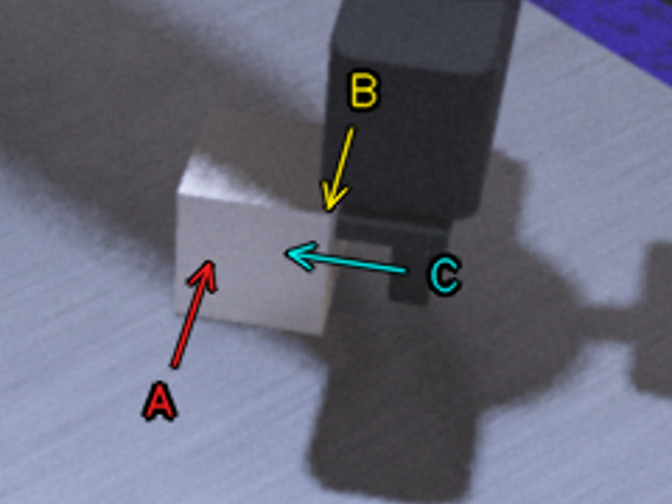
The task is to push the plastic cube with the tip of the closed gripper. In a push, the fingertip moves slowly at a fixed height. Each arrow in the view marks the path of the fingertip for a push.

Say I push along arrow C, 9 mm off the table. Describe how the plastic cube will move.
It slides along with almost no turn.
